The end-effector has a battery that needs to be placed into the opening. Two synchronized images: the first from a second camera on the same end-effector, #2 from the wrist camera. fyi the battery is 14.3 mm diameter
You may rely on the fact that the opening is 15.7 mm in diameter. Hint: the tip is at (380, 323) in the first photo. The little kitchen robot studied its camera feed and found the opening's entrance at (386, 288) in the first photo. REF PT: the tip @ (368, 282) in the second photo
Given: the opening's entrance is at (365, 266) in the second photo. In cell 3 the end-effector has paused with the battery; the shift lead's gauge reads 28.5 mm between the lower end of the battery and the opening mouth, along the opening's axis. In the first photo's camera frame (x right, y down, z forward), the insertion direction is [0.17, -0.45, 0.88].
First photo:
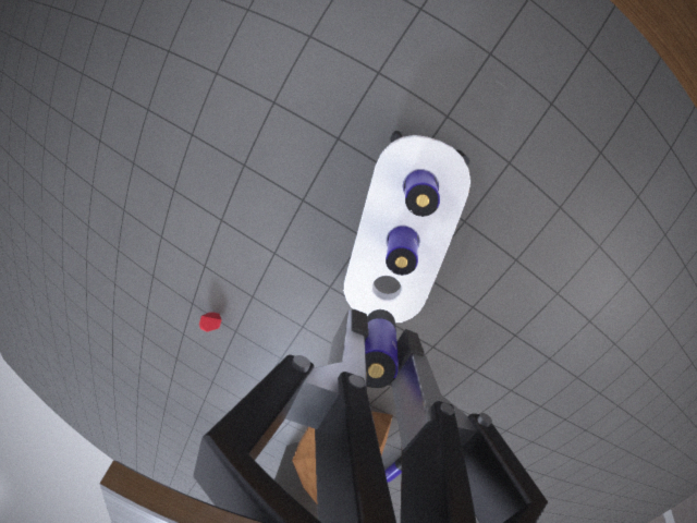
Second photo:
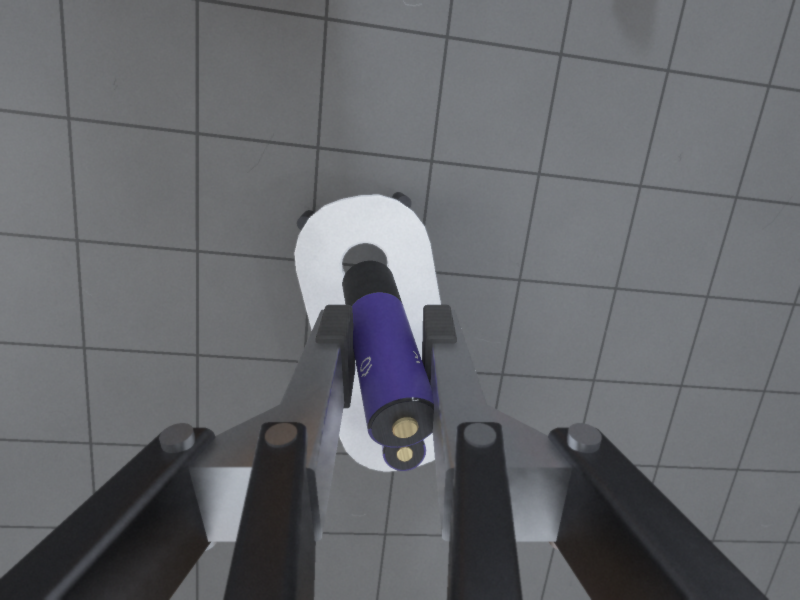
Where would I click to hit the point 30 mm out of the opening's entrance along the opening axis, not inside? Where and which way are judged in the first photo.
(381, 323)
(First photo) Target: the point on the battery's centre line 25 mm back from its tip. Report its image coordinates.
(378, 342)
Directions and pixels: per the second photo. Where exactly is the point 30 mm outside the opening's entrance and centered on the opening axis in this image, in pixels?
(368, 290)
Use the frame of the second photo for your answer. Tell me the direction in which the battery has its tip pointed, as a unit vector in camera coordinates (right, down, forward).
[-0.19, -0.58, 0.79]
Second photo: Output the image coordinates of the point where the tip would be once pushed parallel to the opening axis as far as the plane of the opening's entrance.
(365, 261)
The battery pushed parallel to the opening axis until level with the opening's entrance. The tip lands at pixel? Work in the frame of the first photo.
(385, 291)
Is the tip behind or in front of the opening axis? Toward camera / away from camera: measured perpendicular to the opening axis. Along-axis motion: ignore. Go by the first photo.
Behind
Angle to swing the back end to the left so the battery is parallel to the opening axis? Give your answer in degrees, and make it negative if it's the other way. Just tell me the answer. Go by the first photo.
1
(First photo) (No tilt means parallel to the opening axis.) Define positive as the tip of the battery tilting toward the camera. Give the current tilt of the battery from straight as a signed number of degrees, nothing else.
-20
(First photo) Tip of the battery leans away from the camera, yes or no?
Yes
